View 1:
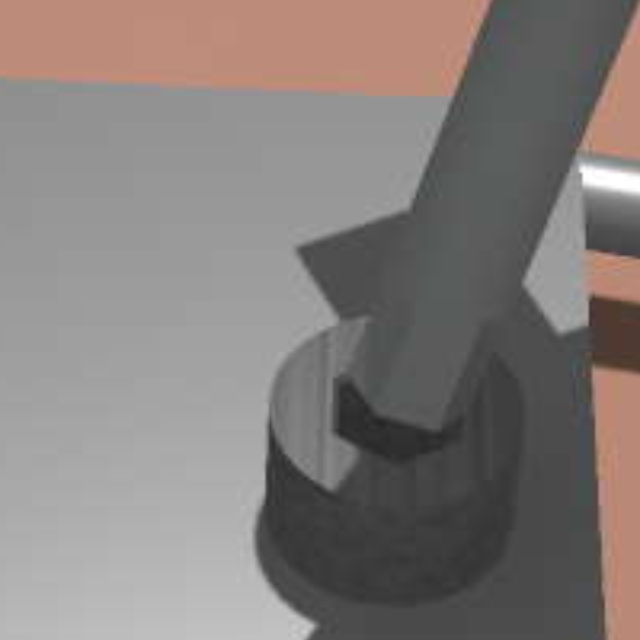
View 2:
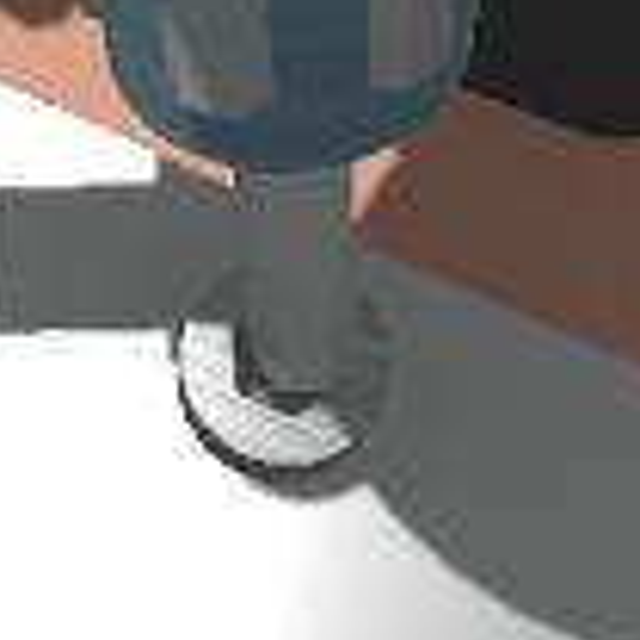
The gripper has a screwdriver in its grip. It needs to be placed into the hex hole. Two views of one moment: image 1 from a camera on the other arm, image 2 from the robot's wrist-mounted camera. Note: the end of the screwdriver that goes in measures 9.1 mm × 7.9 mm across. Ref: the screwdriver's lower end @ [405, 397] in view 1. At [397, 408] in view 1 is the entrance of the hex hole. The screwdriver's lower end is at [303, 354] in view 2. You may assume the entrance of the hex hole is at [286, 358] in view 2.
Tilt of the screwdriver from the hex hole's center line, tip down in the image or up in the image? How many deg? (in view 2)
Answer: 20° down
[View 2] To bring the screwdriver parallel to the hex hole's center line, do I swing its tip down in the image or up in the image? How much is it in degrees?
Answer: 20° up
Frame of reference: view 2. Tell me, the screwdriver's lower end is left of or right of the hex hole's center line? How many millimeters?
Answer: 1 mm right
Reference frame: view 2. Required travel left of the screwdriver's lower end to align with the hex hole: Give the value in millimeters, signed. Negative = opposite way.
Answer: 1
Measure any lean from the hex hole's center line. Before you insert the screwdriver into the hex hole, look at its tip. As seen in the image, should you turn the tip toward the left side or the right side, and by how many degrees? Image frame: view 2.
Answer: The left side, 6 degrees
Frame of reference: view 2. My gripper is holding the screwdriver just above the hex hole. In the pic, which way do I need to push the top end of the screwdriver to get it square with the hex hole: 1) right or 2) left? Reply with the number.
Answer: 1
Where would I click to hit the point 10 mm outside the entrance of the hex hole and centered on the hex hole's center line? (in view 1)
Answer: [405, 310]
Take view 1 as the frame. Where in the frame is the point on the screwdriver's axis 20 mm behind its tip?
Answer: [499, 162]
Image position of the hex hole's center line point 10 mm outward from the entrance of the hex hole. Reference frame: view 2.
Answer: [296, 334]
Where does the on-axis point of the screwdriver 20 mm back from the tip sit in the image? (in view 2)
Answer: [296, 220]
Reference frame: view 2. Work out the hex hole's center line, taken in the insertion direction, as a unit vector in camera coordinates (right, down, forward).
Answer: [0.07, 0.29, 0.95]
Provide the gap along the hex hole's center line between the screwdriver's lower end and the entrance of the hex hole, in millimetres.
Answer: 2
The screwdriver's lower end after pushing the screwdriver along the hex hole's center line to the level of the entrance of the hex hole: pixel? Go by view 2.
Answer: [300, 360]
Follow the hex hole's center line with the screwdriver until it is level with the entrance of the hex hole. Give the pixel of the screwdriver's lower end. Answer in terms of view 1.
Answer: [403, 420]
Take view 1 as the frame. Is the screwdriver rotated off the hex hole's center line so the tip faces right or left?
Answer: Left
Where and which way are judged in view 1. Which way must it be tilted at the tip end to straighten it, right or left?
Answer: right
